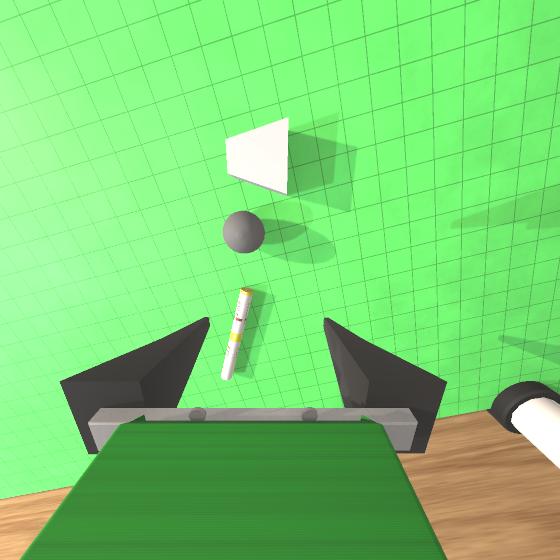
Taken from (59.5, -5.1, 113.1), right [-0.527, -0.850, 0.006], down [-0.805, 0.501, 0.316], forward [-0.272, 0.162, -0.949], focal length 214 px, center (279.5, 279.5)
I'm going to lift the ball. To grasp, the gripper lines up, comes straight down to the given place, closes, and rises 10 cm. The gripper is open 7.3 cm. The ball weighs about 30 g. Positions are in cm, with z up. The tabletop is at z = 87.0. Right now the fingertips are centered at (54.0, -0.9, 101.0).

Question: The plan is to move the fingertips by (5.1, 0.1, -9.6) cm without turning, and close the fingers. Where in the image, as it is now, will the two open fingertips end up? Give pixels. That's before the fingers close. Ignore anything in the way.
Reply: (207, 235) and (279, 236)

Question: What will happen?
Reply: It slips out of the fingers as they lift.

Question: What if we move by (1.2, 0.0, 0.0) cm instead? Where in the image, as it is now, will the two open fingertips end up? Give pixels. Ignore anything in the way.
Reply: (198, 307) and (314, 308)

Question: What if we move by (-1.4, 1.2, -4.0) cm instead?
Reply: (223, 316) and (309, 316)

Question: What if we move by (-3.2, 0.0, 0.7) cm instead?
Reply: (236, 363) and (348, 364)

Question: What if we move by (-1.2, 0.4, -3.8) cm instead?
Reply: (228, 311) and (316, 311)

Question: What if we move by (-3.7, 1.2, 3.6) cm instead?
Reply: (214, 417) and (349, 417)

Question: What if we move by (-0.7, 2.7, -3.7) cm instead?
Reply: (202, 320) and (290, 321)

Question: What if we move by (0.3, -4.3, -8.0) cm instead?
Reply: (268, 256) and (344, 257)

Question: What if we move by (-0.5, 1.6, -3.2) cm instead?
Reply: (209, 314) and (301, 315)
